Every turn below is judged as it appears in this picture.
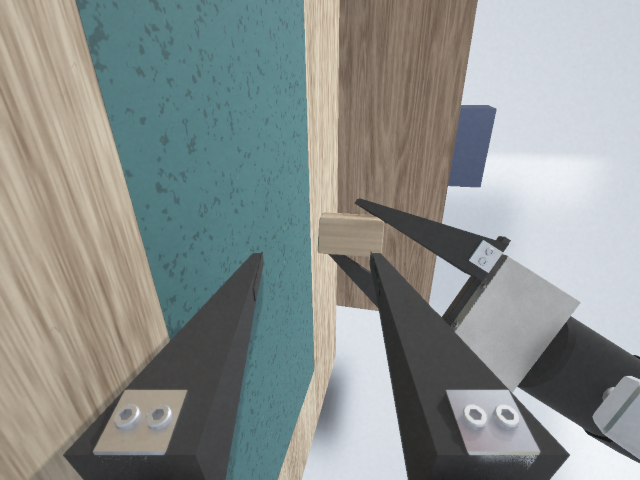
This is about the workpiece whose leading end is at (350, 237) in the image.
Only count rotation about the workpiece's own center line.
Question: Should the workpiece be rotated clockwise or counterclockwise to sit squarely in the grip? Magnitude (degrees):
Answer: Clockwise, 28.7°
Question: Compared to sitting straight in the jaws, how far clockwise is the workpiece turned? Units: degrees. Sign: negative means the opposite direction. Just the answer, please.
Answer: -28.7
